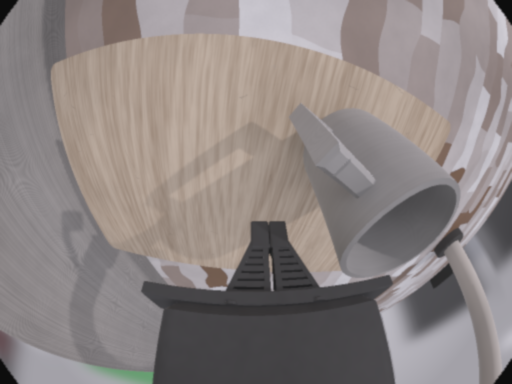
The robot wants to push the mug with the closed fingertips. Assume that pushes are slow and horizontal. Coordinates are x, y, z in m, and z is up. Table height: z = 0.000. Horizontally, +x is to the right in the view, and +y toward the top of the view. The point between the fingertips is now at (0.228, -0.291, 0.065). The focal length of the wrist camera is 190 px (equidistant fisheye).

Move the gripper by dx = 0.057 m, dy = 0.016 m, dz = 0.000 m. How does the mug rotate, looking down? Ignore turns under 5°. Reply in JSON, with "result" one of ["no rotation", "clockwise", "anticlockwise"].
{"result": "no rotation"}
